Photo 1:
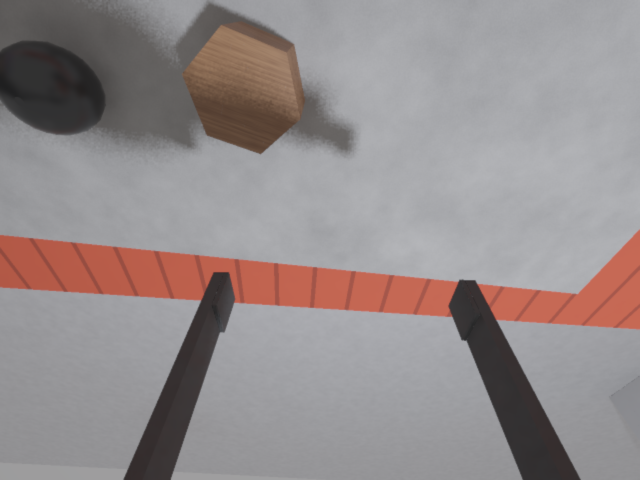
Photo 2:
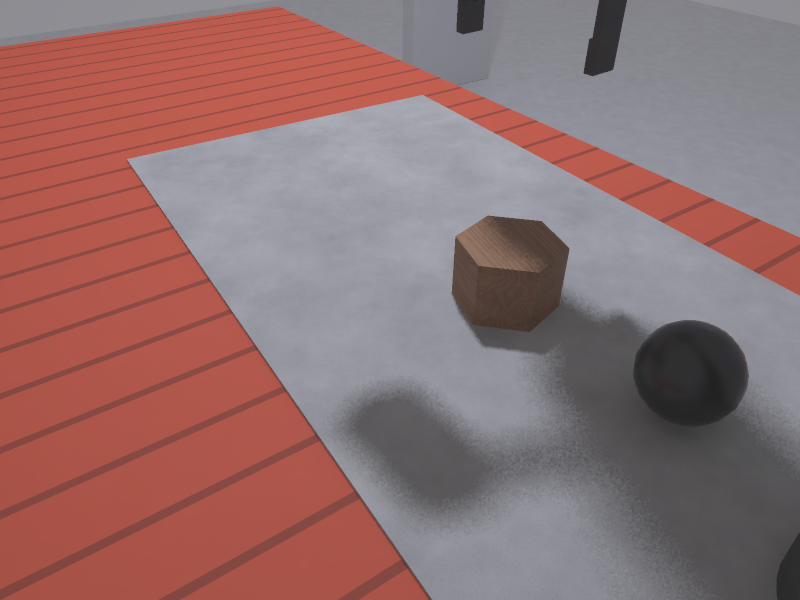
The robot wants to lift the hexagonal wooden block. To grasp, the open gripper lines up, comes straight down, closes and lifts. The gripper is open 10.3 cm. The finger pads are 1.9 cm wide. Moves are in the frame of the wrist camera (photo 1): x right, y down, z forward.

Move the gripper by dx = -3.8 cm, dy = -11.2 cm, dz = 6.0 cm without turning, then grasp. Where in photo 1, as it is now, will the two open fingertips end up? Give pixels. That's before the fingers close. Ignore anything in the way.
(201, 104) and (355, 108)

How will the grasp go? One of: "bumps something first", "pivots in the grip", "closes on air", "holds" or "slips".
holds

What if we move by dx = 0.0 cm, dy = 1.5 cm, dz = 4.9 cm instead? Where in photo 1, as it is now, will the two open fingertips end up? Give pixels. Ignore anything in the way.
(255, 296) and (418, 302)

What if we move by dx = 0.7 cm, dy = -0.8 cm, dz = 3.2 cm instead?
(261, 262) and (441, 268)

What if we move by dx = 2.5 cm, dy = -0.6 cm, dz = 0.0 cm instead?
(286, 272) and (506, 279)

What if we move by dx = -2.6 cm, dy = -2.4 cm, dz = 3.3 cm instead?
(204, 235) and (382, 240)

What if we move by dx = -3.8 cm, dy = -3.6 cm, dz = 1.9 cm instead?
(172, 212) and (366, 217)

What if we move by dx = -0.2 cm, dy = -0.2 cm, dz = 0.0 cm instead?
(229, 282) and (449, 289)

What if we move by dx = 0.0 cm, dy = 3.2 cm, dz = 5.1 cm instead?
(255, 323) and (417, 328)
